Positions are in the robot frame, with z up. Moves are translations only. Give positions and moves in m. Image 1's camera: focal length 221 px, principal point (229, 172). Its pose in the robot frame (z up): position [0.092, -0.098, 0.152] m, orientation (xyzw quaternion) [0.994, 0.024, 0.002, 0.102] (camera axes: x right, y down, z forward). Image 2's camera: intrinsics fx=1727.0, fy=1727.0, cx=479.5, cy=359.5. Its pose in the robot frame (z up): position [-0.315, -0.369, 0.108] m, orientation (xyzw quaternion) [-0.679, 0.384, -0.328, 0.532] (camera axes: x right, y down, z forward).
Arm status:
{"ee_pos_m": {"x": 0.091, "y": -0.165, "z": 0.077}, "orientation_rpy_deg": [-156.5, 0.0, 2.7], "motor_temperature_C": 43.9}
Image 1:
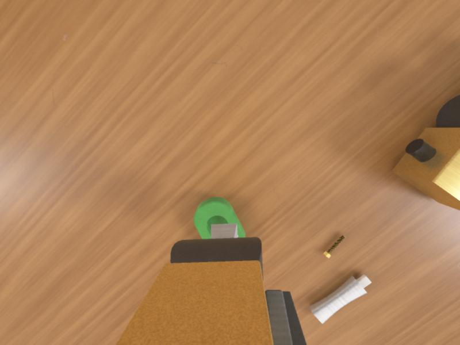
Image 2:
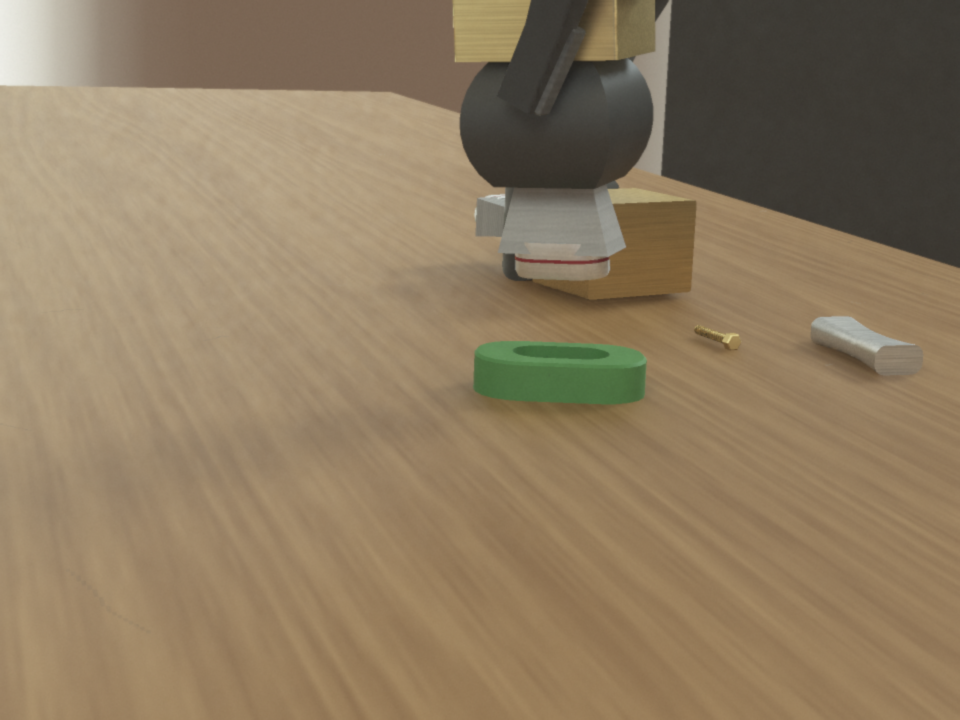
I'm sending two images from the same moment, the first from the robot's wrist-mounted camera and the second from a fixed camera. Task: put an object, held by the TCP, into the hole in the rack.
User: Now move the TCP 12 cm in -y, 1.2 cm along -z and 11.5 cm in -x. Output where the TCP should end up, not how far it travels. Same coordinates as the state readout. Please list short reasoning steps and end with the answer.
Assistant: Now at {"x": 0.091, "y": -0.165, "z": 0.077}
Move by {"x": -0.115, "y": -0.120, "z": -0.012}
x: 0.091 - 0.115 = -0.024
y: -0.165 - 0.120 = -0.285
z: 0.077 - 0.012 = 0.065
Answer: {"x": -0.024, "y": -0.285, "z": 0.065}

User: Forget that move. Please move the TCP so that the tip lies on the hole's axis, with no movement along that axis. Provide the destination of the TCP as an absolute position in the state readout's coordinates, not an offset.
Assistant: {"x": 0.087, "y": -0.168, "z": 0.077}

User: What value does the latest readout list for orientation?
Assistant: [-156.5, 0.0, 2.7]
